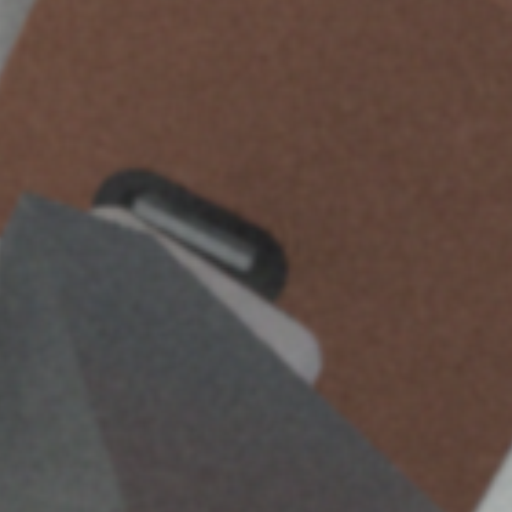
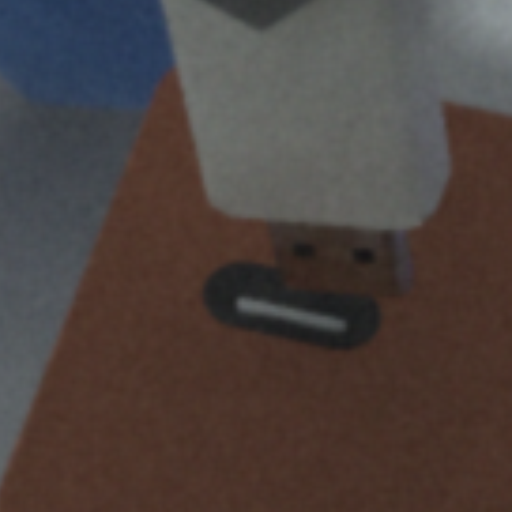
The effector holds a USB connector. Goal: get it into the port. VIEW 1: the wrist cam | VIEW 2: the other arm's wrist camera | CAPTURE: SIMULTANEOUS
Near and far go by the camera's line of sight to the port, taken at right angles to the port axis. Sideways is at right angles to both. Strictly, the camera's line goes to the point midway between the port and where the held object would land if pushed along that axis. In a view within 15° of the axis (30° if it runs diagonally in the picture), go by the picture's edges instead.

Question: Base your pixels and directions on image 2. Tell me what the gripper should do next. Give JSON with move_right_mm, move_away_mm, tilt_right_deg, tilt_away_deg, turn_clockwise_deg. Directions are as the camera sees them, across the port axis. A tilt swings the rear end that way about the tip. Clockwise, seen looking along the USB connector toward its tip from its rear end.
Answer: {"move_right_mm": -3.2, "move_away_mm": 1.1, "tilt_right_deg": 11, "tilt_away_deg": -9, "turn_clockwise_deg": -2}
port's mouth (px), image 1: (188, 240)
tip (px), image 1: (231, 302)
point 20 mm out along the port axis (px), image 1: (109, 379)
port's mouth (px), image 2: (291, 305)
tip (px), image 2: (347, 282)
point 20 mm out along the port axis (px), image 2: (301, 70)
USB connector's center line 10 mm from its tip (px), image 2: (322, 147)
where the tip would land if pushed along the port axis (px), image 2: (345, 323)
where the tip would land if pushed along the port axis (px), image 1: (244, 277)
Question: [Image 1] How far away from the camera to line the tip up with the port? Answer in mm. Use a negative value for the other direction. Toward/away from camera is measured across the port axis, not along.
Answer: -0.4
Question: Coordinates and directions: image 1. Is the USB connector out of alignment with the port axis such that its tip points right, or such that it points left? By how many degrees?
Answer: 13° right
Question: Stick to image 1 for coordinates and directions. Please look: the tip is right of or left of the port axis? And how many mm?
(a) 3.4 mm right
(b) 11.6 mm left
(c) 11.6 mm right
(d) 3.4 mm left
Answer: a
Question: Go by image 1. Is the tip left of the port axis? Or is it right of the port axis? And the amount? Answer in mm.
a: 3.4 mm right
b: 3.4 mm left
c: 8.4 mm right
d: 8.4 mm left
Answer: a
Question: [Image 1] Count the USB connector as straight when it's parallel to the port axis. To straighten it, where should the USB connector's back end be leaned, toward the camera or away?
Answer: It should be leaned away from the camera.
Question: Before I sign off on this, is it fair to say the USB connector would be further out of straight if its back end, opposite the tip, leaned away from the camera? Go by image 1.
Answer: No
